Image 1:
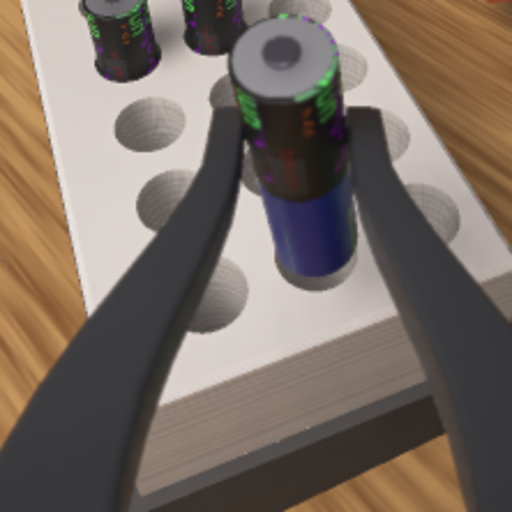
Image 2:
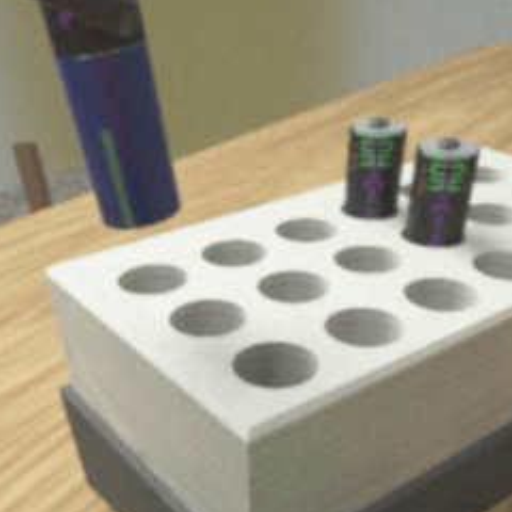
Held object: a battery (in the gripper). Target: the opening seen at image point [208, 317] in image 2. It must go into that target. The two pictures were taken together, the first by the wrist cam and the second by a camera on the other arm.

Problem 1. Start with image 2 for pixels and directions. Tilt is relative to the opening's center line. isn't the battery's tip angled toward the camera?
yes

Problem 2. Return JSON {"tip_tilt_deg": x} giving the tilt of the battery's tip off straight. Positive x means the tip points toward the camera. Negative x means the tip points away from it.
{"tip_tilt_deg": 3}

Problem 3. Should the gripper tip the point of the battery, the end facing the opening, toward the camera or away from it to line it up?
Away from it

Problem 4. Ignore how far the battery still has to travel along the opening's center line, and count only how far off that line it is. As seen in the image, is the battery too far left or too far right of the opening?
Too far left

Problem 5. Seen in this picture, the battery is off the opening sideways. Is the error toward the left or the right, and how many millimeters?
Toward the left, 10.3 mm

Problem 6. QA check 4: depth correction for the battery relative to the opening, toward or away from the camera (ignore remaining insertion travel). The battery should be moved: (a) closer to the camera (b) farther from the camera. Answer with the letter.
b

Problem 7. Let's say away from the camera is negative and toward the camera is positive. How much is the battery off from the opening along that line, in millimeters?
+1.9 mm

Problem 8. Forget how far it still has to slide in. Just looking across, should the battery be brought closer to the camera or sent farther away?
farther away

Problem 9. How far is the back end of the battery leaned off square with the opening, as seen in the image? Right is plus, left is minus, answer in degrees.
-7°

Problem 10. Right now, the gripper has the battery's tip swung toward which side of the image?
Right
